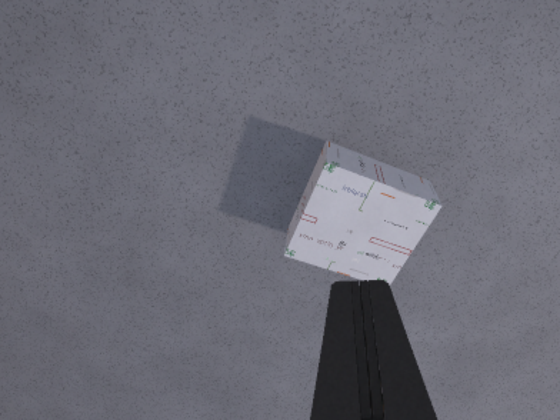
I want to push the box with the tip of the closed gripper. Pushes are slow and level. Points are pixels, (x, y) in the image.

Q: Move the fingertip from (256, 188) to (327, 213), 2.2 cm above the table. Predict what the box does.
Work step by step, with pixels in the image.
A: In the image, it goes mostly right.
The center of mass is at (358, 217). Projected to the push's height, it's at (359, 223).
The push's line passes through the center of mass.
Pushing right, through the center of mass, slides it with almost no turn.
Answer: It slides along with almost no turn.
